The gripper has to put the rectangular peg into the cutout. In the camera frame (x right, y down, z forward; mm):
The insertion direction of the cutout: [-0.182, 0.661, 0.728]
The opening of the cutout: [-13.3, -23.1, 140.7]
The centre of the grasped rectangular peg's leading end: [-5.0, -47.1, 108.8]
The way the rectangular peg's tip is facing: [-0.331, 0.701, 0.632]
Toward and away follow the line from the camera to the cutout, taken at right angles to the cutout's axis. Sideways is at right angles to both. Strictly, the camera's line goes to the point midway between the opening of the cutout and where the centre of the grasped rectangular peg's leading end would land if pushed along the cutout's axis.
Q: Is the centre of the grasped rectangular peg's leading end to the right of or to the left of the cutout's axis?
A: Right

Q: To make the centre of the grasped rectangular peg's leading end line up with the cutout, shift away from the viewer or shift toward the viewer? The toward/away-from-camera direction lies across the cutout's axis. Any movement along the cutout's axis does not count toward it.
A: Away

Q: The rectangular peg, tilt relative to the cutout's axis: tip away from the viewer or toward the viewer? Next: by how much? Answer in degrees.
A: Toward, 5.8°

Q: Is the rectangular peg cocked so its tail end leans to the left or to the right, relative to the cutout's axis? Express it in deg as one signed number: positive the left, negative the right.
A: -8.7
